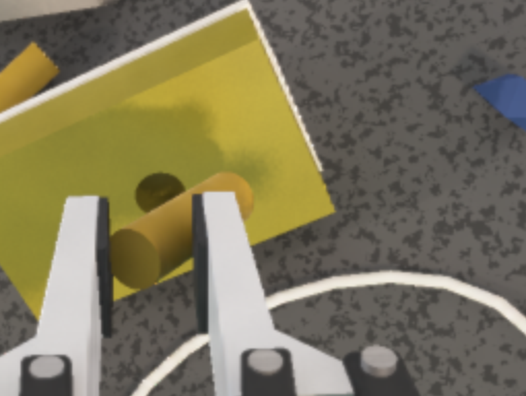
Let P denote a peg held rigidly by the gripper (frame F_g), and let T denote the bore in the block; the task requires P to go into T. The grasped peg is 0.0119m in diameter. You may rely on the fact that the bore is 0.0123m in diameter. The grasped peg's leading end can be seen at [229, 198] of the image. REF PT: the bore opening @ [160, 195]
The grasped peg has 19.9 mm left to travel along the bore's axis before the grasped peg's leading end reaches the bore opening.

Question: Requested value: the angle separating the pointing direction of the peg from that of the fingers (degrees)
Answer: 34°

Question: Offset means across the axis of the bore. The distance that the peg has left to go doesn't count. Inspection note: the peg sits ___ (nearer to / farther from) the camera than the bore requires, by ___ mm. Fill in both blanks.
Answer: Nearer to, 9 mm

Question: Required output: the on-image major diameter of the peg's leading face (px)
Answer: 55 px

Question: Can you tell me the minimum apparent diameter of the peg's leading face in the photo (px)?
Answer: 46 px

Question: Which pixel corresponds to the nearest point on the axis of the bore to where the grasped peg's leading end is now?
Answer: [162, 239]

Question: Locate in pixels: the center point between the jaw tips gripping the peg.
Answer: [151, 239]

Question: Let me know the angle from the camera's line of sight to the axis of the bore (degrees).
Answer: 30°

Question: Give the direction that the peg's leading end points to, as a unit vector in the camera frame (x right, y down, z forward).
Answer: [0.55, -0.29, 0.79]

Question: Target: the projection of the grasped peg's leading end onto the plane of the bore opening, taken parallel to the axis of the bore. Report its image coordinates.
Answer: [221, 155]

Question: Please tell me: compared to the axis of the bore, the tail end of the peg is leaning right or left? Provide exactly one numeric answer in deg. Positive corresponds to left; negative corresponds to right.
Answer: 31

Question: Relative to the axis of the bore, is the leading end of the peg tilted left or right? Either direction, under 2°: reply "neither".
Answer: right

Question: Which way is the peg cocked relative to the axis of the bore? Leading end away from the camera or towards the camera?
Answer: away
